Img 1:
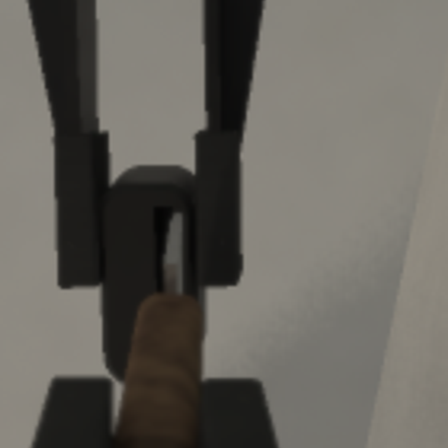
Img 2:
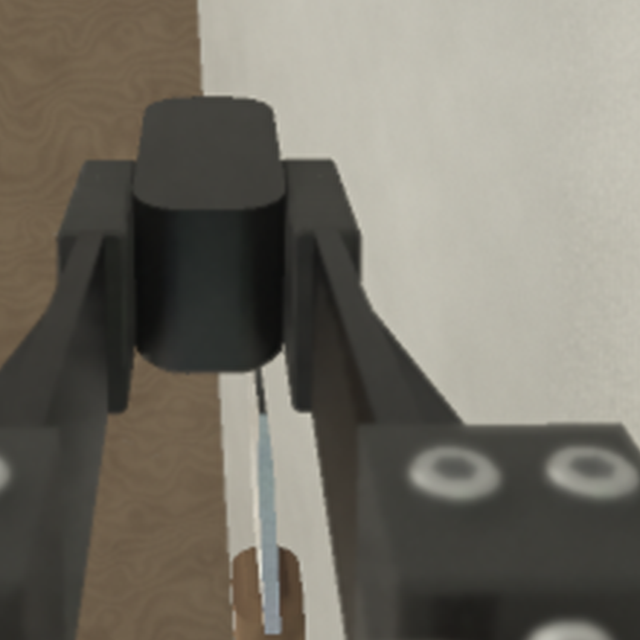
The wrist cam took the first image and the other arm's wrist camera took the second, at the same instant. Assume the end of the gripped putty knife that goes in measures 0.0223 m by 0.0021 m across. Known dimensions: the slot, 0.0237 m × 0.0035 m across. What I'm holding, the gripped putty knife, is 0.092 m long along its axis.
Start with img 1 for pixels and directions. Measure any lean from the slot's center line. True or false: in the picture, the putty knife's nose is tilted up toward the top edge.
True
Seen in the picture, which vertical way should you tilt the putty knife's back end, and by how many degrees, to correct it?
Up, 2.9°
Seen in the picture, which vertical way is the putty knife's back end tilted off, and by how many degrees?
Down, 2.9°
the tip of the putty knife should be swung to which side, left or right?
right
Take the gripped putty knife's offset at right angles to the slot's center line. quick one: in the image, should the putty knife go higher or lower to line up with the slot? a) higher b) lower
b
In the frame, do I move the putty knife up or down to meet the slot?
down
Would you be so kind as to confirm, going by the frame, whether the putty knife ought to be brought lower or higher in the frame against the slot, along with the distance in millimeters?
Lower, 1.3 mm
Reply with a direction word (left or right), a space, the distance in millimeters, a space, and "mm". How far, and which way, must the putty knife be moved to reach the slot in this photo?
left 3.0 mm
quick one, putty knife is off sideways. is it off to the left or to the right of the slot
to the right
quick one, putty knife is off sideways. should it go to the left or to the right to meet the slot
to the left
